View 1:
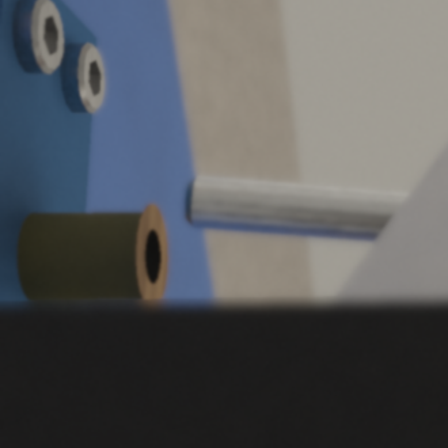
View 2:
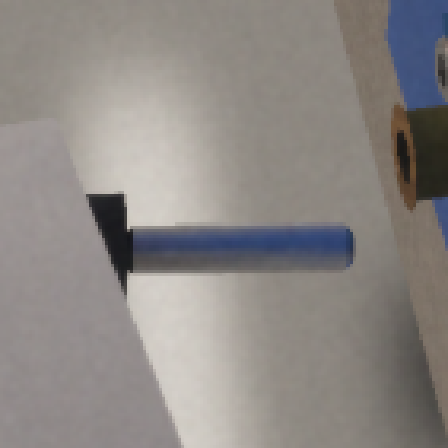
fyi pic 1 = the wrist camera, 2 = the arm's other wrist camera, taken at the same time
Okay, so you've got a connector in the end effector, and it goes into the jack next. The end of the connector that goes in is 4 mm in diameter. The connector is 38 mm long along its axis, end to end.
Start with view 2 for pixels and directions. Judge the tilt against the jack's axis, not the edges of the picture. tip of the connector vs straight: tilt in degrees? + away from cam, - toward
+5°

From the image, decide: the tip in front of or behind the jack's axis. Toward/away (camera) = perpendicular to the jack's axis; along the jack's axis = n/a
Behind

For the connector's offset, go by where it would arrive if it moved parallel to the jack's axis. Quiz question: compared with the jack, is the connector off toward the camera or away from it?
Away from it

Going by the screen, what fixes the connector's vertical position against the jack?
Bring it higher

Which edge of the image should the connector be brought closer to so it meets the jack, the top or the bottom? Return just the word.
top
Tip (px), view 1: [187, 200]
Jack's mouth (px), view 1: [152, 256]
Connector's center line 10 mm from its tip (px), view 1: [325, 211]
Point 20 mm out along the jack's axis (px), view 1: [410, 253]
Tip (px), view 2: [350, 247]
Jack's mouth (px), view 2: [404, 157]
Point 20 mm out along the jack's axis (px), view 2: [145, 195]
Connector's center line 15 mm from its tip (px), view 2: [162, 249]
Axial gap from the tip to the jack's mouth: 4.4 mm
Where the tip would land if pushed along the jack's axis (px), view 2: [406, 239]
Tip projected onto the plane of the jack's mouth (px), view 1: [126, 201]

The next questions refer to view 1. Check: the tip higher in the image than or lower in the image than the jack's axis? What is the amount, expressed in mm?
Higher, 4.2 mm

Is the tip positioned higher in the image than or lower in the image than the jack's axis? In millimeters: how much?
Higher, 4.2 mm
